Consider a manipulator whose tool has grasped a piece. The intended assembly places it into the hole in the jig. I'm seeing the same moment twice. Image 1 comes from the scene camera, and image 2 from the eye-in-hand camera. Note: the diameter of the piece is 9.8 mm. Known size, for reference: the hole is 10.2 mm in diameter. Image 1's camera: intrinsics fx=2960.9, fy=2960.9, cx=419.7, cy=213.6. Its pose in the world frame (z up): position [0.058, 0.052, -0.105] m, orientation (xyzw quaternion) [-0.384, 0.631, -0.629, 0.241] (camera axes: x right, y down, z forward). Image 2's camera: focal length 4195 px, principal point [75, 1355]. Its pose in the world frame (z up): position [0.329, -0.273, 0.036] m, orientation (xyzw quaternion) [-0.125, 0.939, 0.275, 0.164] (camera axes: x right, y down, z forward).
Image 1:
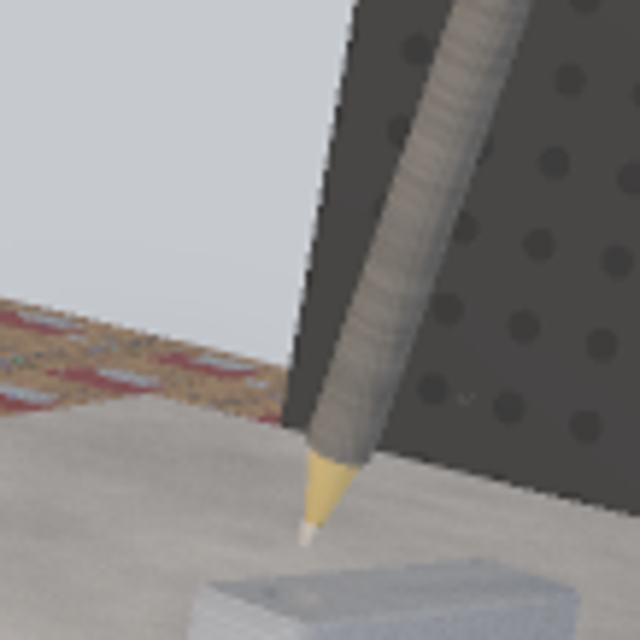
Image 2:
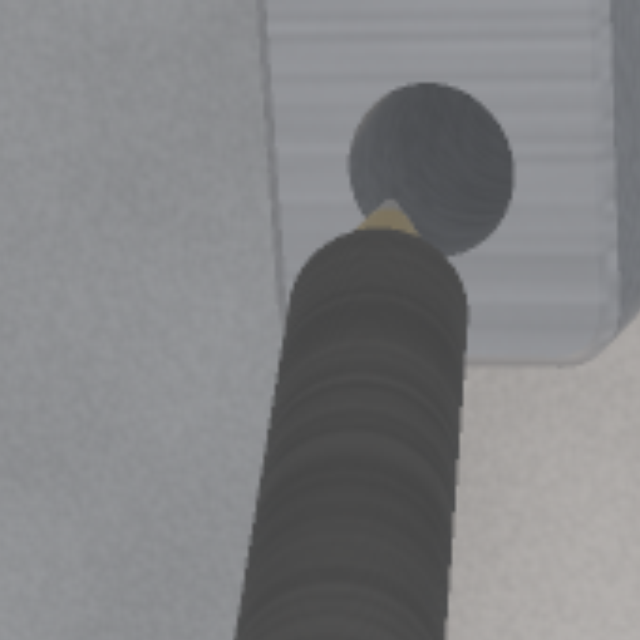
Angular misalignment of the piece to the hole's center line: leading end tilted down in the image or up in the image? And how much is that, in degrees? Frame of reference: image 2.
5 degrees up
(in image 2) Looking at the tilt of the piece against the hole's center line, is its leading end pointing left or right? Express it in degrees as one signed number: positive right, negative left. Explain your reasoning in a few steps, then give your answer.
Leading end at [390, 207]
50 mm back along its center line: [346, 587]
If it were straight, that would be at [59, 477]
The difference has a component of 275.0 px right
At about 19.82 px/mm, that's 275.0 / 19.82 = 13.9 mm
Its rear end leans asin(13.9 / 50) = 16° that way, so its leading end points left
=> -16
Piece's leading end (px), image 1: [305, 545]
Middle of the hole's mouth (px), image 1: [296, 597]
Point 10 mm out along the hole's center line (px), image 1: [308, 529]
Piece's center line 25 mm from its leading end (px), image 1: [358, 393]
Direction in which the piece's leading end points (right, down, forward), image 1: [-0.31, 0.89, 0.34]
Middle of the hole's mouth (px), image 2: [430, 171]
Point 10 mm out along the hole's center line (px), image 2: [376, 215]
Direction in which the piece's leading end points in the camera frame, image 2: [0.10, -0.58, 0.81]
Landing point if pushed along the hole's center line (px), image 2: [431, 174]
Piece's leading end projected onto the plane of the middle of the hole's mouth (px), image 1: [296, 597]
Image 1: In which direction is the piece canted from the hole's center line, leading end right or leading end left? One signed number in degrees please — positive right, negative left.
-8
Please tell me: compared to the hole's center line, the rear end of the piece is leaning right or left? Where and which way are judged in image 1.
Right
